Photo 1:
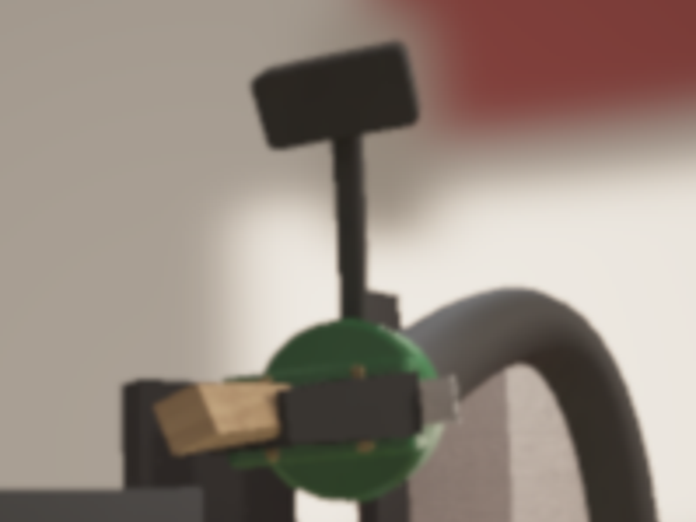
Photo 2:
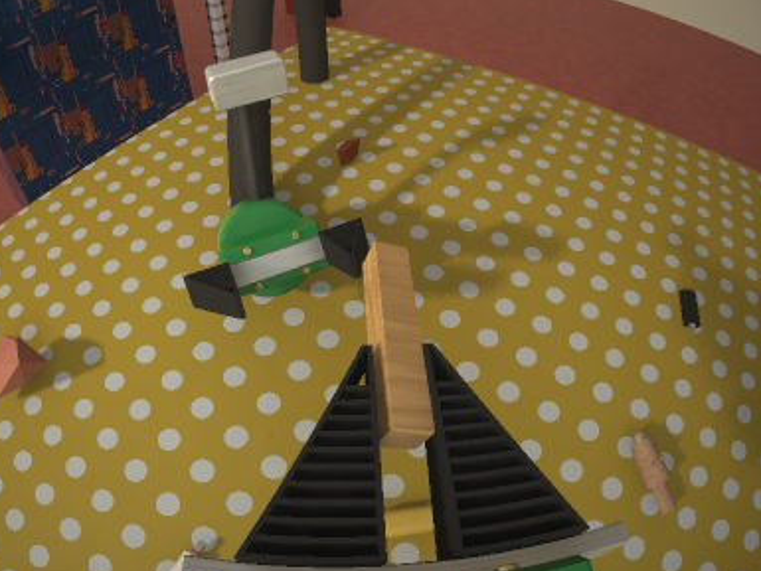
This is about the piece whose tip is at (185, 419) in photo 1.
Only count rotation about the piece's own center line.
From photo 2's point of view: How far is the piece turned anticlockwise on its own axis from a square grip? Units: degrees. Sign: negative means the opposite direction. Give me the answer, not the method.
-18.5
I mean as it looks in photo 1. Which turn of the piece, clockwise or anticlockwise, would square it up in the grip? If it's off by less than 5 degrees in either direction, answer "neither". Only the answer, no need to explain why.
Clockwise
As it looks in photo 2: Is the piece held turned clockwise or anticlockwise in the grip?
Clockwise
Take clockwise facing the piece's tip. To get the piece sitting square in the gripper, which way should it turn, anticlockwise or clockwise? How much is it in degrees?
Clockwise, 18.5 degrees
